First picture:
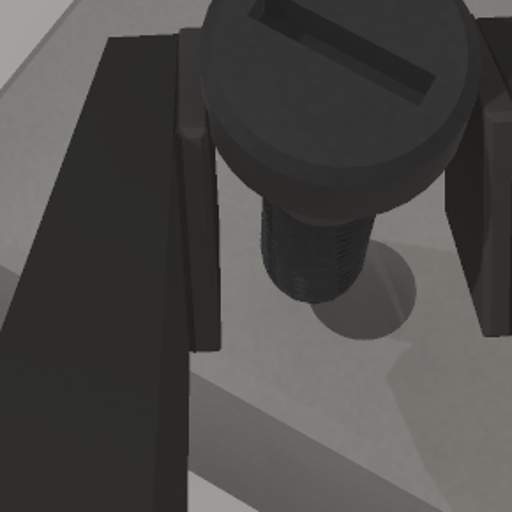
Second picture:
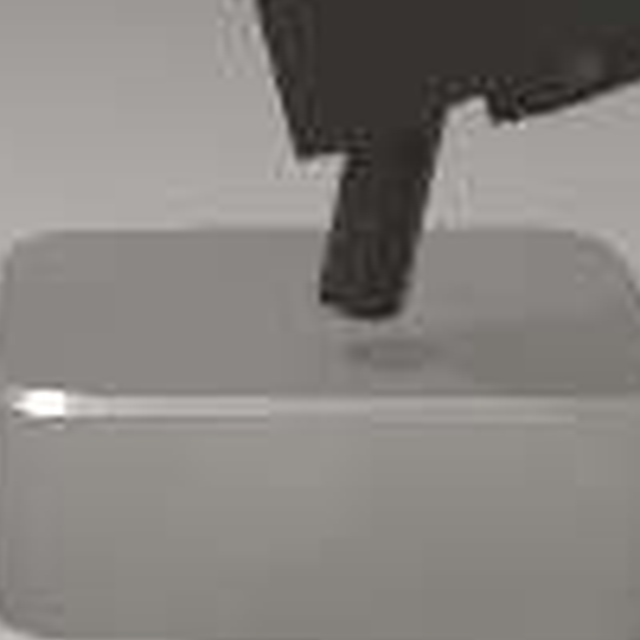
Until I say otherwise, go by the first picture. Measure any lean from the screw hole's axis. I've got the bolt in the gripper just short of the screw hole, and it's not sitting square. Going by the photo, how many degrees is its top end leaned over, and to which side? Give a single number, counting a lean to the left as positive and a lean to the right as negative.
-2°

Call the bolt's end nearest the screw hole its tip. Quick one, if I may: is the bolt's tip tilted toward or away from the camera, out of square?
Away

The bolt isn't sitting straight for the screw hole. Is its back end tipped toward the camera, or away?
Toward

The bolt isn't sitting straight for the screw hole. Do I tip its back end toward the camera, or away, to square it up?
Away

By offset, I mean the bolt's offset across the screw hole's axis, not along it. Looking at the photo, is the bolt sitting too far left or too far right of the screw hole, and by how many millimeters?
Too far left, 4.9 mm

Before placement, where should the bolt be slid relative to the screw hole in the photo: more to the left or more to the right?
It should be slid more to the right.
